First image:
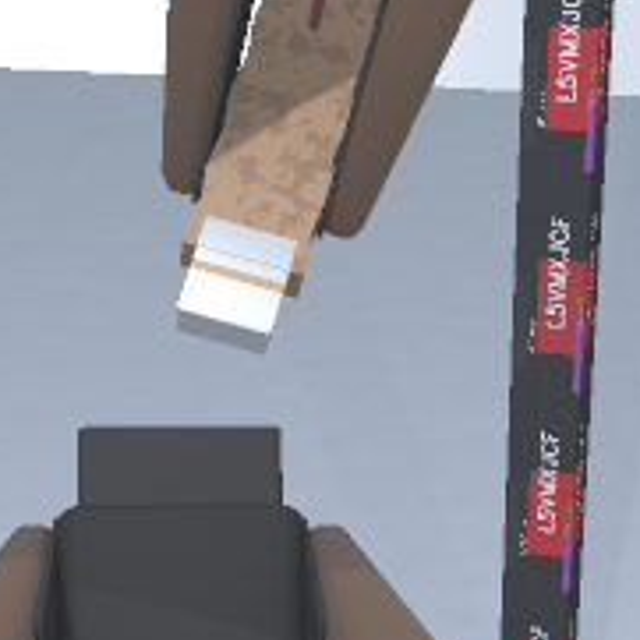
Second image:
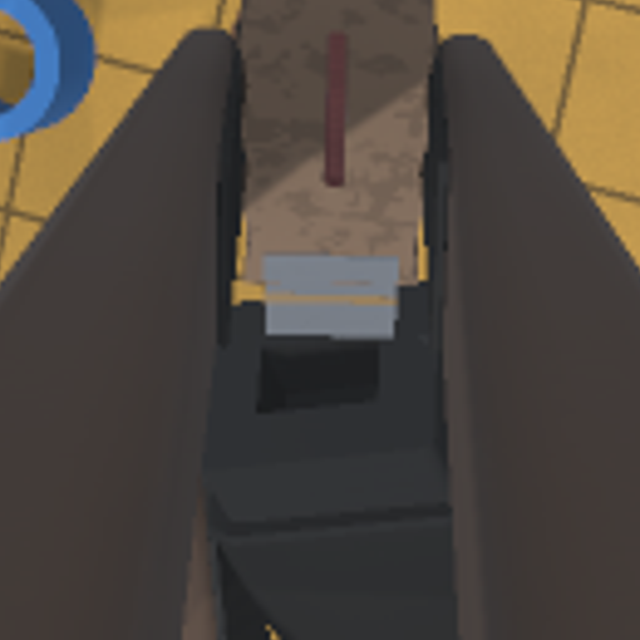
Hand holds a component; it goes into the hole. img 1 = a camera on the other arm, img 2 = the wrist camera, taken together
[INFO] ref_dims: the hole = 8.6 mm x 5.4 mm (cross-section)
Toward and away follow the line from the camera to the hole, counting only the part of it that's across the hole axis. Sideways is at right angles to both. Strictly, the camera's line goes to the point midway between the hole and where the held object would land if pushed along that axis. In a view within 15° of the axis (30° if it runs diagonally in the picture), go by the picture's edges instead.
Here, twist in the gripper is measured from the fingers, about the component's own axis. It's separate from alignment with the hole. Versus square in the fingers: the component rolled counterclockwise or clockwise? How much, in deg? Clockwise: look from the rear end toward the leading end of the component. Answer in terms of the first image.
0°
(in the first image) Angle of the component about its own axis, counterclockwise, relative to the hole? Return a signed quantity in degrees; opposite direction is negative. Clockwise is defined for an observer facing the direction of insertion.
2
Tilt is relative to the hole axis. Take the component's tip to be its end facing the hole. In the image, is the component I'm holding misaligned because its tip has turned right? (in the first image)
No
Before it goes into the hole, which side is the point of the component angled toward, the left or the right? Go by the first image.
It's angled toward the left.
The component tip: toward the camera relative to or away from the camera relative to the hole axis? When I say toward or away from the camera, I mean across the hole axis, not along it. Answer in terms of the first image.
toward
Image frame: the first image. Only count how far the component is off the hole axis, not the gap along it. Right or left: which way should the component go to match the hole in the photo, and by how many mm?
Left, 4 mm
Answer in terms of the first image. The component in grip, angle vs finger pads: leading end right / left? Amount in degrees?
0°
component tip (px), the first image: (222, 332)
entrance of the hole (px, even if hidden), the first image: (178, 454)
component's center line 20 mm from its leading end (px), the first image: (281, 135)
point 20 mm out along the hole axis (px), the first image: (175, 243)
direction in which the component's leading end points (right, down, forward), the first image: [-0.28, 0.91, -0.31]
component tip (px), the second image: (330, 304)
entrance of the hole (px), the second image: (318, 373)
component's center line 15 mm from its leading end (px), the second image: (334, 166)
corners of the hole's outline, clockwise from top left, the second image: (261, 347), (380, 333), (377, 400), (256, 414)
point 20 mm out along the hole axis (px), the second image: (231, 203)
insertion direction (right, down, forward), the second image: [0.26, 0.64, 0.72]
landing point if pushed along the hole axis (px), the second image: (372, 390)
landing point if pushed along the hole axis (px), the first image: (224, 446)
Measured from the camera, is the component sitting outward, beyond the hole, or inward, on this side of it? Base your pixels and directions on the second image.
Inward
